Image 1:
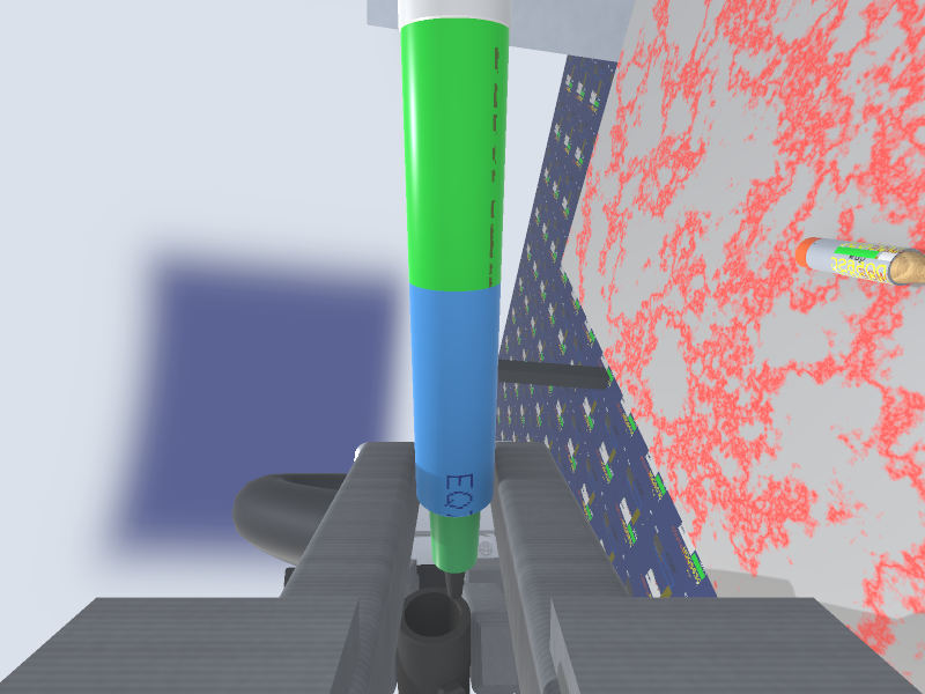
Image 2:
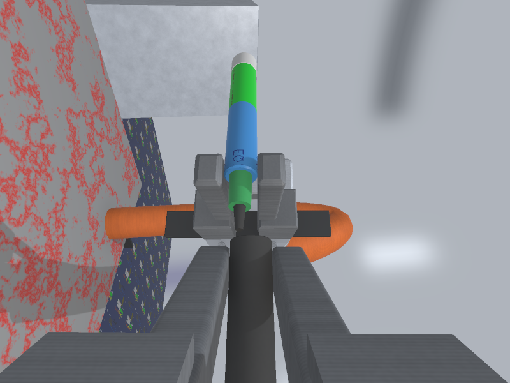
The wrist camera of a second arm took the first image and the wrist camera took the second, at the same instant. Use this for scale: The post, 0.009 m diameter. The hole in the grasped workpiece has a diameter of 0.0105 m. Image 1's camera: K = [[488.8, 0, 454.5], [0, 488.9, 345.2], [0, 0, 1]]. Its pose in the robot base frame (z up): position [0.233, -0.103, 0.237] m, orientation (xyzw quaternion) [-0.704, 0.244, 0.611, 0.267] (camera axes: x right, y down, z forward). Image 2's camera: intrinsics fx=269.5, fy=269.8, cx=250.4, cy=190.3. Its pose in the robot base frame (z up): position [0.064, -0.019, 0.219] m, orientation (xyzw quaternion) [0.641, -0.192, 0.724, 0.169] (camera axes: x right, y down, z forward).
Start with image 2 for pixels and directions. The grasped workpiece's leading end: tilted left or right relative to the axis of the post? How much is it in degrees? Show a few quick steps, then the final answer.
Leading end at (250, 240)
30 mm back along its center line: (250, 343)
If it were straight, that would be at (250, 343)
The difference has a component of 0.5 px right
At about 3.58 px/mm, that's 0.5 / 3.58 = 0.1 mm
Its tail end leans asin(0.1 / 30) = 0° that way
So: 0°
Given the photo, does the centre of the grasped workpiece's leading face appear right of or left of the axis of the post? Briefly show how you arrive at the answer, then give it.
Leading end at (250, 240), post at (239, 229)
Gap along the axis ≈ 3.4 mm
Pushed straight on, it lands at (250, 231)
Its miss has a component of 12.0 px right
Scale that way ≈ 2.94 px/mm
Offset = 12.0 / 2.94 = 4.1 mm
So: right
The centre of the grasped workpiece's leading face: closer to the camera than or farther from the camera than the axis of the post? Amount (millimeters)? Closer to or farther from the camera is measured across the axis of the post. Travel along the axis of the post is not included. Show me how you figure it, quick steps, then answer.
Image 2: leading end at (250, 240), post at (239, 229)
Image 1: leading end at (433, 613), post at (454, 592)
Let g be the gap along the axis, d the offset away from image 2's camera, and s the offset to the right in image 2
s ≈ 4.1 mm
In image 2 it looks 3.6 mm out along the axis: 0.9 g + 0.43 d - 0.01 s = 3.6
In image 1 it looks 3.4 mm out along the axis: 0.67 g + 0.74 d + 0.04 s = 3.4
Solving: g = 3.4 mm, d = 1.3 mm
So: farther, 1.3 mm
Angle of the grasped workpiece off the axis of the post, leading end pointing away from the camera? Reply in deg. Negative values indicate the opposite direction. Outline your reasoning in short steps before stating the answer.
If it were straight, the grasped workpiece would be seen about 67° from end-on
It's seen about 73° from end-on
Its tail end leans 73 - 67 = 6° farther from the camera, so its leading end points closer to the camera
So: -6
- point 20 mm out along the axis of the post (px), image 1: (454, 668)
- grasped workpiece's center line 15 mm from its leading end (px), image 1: (434, 678)
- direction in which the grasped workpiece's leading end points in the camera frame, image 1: [0.00, -0.97, -0.25]
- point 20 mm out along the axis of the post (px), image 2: (237, 291)
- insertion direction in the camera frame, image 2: [0.00, -0.83, 0.56]
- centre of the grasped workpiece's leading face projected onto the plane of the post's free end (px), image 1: (432, 599)
